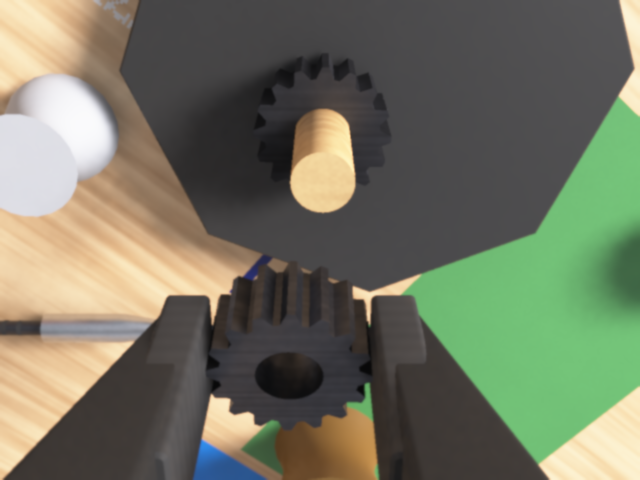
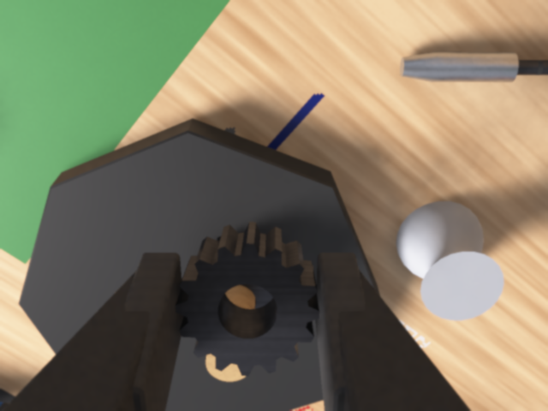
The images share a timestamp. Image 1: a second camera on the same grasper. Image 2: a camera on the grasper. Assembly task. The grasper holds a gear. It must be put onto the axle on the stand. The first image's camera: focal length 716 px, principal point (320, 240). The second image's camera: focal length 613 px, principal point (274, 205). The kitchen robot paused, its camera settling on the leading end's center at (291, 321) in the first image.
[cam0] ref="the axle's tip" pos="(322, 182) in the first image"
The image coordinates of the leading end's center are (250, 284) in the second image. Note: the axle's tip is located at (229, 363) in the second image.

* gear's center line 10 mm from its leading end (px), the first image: (289, 367)
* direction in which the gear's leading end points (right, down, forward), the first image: [0.00, -0.60, 0.80]
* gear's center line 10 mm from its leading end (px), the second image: (248, 307)
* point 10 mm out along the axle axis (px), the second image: (225, 398)
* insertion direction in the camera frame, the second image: [0.00, -0.44, 0.90]
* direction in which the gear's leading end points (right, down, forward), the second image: [0.00, -0.27, 0.96]
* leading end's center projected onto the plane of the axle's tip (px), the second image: (250, 273)
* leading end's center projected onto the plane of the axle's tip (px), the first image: (292, 309)

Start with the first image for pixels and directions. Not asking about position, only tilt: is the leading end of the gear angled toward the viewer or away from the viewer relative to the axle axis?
toward

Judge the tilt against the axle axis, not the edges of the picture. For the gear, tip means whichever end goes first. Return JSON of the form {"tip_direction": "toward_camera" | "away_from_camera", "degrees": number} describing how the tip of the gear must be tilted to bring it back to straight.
{"tip_direction": "away_from_camera", "degrees": 10}

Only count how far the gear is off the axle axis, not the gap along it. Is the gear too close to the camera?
No.

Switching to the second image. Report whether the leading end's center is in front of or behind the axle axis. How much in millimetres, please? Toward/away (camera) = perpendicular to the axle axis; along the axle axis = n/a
in front, 22.7 mm
